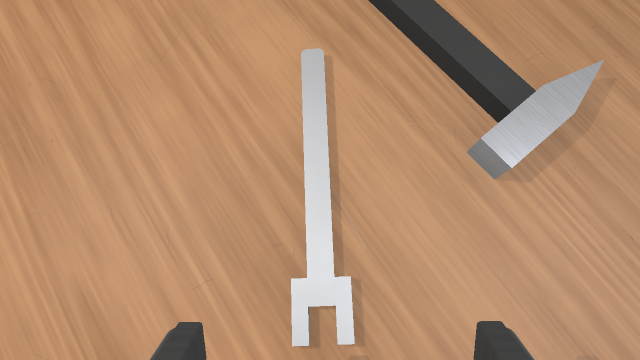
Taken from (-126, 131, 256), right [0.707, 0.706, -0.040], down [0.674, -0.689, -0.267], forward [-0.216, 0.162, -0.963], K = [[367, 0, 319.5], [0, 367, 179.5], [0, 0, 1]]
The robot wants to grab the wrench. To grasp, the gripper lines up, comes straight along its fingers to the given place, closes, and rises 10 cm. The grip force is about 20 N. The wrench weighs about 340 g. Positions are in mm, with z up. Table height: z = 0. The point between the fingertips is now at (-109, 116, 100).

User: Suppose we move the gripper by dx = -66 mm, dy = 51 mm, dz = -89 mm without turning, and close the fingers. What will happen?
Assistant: It's held firmly, and lifts cleanly.

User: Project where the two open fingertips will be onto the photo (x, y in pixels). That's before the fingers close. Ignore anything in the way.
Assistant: (243, 191) and (397, 189)

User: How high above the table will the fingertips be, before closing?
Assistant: 11 mm

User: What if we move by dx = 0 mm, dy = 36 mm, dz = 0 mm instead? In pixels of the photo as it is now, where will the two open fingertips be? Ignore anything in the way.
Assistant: (270, 275) and (531, 273)
